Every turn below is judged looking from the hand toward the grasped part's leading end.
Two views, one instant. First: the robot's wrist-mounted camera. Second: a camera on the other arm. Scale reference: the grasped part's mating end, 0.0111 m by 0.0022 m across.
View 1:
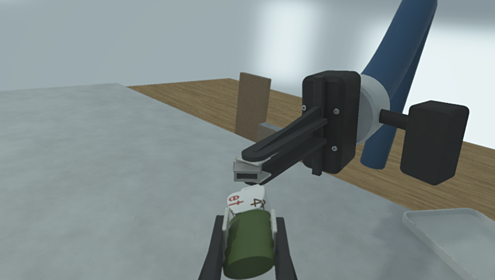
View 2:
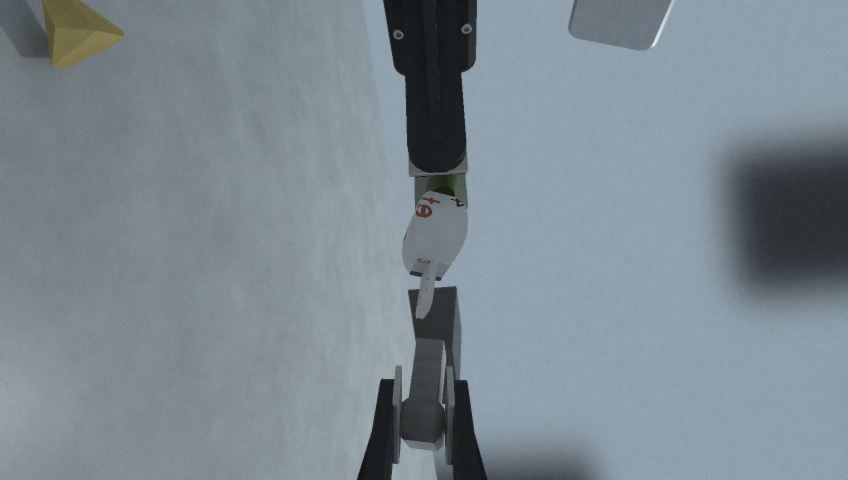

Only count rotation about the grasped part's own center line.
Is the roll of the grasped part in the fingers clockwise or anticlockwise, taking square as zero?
Anticlockwise
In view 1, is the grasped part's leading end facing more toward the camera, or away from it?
Away
